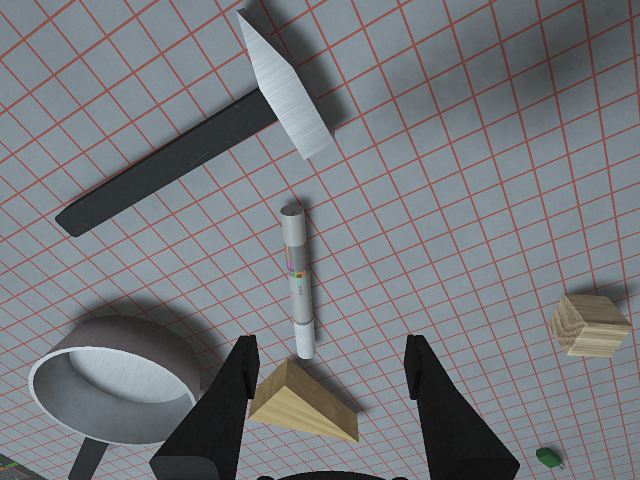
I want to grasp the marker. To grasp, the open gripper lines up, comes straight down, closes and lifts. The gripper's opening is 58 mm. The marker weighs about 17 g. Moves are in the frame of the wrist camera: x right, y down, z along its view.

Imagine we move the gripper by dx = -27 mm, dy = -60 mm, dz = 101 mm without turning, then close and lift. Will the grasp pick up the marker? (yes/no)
no

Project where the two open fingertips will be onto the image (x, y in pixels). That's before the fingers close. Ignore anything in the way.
(241, 214) and (330, 213)

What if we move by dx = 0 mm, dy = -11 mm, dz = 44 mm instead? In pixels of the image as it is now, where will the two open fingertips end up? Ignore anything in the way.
(271, 303) and (386, 303)

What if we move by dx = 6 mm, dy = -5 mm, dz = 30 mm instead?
(281, 321) and (404, 321)

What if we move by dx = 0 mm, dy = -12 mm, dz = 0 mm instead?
(258, 317) and (405, 317)

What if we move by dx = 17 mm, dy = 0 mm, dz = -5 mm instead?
(300, 352) and (453, 352)

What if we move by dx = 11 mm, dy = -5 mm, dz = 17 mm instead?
(290, 326) and (422, 326)

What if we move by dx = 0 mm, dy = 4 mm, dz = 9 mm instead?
(261, 352) and (400, 352)

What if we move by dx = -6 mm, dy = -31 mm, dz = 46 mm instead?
(261, 264) and (374, 263)

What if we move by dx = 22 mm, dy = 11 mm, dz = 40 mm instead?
(315, 348) and (432, 348)
